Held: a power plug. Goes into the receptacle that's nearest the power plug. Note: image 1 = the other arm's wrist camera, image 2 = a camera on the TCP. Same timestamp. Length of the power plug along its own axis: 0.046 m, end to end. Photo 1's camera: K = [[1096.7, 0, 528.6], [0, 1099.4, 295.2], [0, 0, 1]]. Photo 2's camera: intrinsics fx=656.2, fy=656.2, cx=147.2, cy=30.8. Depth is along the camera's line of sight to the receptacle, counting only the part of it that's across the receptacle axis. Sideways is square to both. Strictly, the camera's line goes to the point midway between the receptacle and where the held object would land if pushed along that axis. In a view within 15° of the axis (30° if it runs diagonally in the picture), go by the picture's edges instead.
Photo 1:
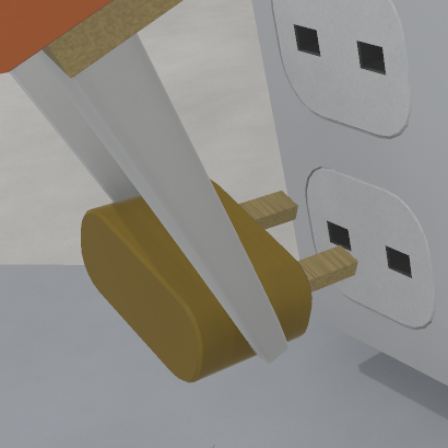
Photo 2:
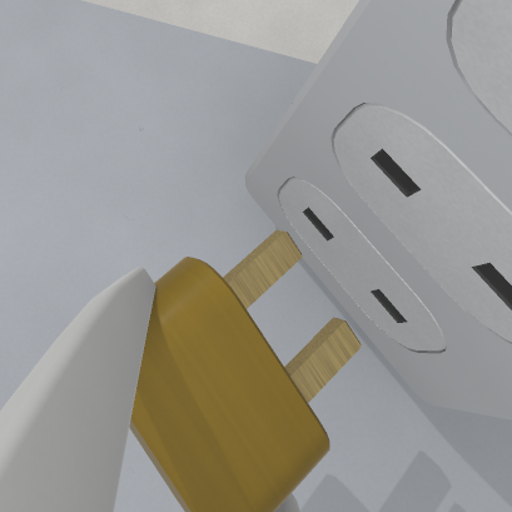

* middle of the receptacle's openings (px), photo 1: x=368, y=248
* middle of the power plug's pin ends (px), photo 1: x=319, y=231
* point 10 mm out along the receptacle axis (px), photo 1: x=335, y=264
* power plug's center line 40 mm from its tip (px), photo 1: x=163, y=286
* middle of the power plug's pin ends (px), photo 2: x=319, y=286
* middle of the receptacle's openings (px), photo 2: x=352, y=264
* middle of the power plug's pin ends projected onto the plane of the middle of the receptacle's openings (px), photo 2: x=357, y=251
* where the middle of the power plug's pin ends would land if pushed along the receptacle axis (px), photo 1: x=357, y=213
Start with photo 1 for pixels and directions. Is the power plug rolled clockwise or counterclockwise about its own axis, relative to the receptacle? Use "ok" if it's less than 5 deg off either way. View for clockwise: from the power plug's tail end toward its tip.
clockwise
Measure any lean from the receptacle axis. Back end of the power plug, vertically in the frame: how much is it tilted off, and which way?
5°, up
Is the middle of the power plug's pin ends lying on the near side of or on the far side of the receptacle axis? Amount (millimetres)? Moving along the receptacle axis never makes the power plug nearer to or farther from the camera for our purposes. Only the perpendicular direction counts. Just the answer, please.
near side, 2.7 mm
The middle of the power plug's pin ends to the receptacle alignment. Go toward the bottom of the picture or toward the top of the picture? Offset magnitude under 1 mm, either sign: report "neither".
down
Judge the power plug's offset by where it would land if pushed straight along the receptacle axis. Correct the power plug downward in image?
Yes
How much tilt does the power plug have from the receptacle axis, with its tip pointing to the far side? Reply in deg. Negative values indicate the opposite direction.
+4
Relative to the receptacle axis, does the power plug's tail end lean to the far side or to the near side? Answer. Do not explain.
near side
